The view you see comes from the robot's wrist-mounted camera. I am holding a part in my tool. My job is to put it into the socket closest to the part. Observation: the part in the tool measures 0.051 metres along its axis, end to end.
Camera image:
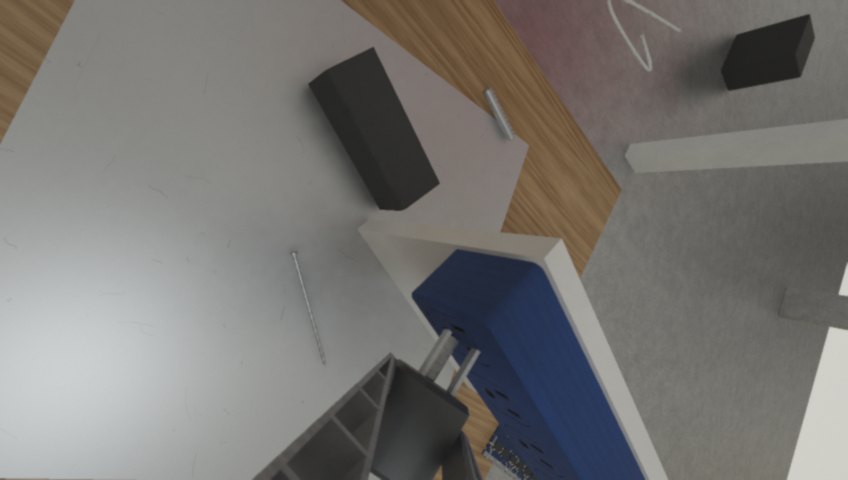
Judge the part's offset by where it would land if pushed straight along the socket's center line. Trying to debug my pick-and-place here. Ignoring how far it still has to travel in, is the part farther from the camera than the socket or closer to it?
Closer
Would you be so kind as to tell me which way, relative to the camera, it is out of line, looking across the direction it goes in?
Toward the camera
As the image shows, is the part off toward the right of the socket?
Yes
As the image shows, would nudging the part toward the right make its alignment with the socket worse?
Yes
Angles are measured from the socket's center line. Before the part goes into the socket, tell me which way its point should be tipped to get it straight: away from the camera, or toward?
Away
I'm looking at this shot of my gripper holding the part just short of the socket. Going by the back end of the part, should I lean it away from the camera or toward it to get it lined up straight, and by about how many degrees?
Toward the camera, 11°
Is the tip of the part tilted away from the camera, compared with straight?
No
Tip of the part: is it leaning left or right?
Left.
